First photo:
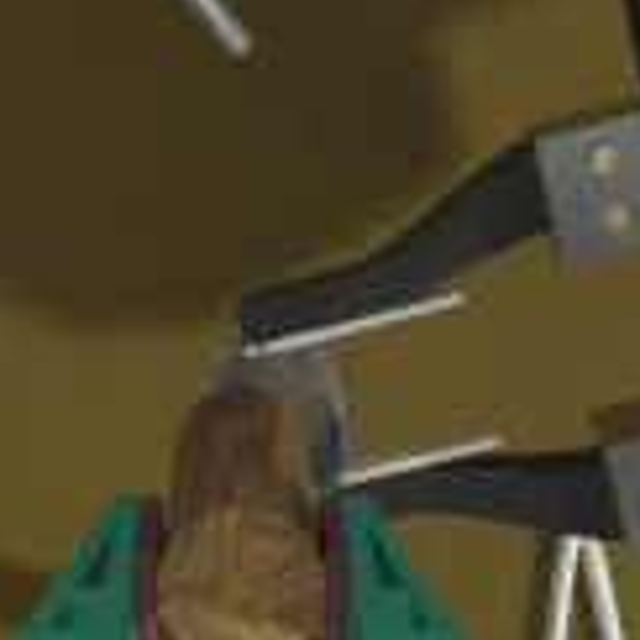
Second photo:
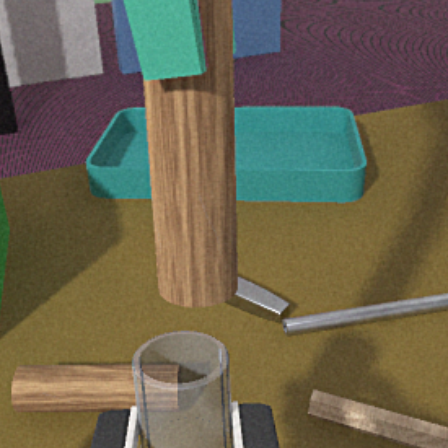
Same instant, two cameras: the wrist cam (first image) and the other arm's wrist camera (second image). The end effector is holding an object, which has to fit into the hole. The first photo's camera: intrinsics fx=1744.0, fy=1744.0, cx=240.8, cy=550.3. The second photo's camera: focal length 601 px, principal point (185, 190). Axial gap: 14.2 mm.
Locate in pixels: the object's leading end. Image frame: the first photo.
(240, 447)
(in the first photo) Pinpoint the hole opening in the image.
(279, 444)
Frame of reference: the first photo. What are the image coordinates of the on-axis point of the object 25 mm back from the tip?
(240, 496)
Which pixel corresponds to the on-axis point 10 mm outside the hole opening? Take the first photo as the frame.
(281, 463)
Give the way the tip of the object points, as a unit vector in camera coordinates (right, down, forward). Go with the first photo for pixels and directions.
[0.00, -0.29, 0.96]
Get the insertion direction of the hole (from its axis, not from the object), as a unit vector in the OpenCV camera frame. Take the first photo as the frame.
[0.00, -0.31, 0.95]
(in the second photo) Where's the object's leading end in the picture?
(198, 286)
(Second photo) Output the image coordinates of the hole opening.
(180, 357)
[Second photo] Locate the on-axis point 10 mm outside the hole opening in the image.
(177, 316)
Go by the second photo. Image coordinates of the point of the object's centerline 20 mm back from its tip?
(194, 198)
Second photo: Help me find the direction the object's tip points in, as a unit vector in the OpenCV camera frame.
[0.05, 0.94, 0.34]
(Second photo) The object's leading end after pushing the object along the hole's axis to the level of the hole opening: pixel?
(201, 343)
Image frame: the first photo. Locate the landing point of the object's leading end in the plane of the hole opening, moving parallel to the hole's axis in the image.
(240, 422)
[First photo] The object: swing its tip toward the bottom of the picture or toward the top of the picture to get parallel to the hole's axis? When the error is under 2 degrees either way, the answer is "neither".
neither
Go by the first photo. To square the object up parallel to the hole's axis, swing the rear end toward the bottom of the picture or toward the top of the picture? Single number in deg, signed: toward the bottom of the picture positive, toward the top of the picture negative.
1
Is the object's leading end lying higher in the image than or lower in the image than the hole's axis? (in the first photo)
Higher
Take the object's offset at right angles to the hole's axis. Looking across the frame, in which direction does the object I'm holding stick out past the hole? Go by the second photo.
To the right.
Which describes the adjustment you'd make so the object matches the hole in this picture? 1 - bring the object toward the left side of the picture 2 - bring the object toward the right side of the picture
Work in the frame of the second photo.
1
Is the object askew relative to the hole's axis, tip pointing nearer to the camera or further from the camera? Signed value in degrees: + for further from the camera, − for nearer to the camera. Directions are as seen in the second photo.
0
